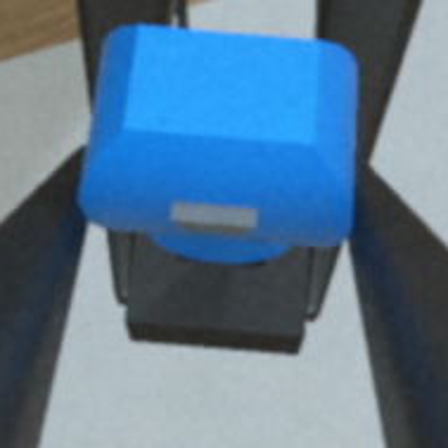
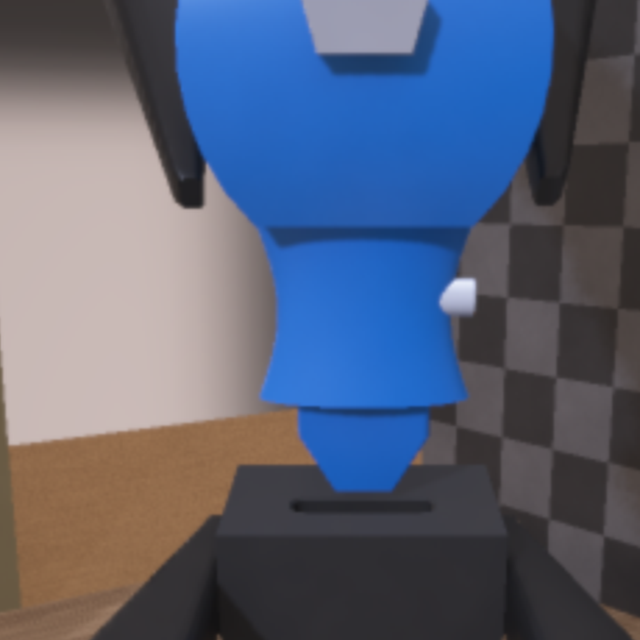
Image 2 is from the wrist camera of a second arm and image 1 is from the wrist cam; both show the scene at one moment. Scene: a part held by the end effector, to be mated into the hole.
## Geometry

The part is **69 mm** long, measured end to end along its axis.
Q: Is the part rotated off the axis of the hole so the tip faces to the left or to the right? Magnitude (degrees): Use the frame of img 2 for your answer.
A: 0.0 degrees
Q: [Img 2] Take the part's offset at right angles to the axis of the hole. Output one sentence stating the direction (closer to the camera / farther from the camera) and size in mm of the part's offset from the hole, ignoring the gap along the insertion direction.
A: The part is 2 mm farther from the camera.
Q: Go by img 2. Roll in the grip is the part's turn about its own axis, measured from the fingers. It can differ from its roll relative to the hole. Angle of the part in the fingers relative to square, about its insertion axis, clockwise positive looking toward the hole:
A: +4.2°
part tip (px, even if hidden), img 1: (219,257)
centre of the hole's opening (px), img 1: (220,251)
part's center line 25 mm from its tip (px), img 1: (220,209)
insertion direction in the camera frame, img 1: [-0.03, 0.43, 0.90]
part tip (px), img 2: (364,488)
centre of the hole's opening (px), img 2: (363,504)
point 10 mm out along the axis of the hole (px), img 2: (363,428)
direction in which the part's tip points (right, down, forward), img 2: [0.00, 0.93, 0.36]
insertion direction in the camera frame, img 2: [0.00, 0.93, 0.36]
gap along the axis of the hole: 2 mm
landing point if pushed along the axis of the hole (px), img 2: (364,499)
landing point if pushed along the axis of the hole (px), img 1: (219,259)
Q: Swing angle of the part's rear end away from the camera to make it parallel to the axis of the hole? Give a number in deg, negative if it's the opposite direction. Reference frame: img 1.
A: 0.0
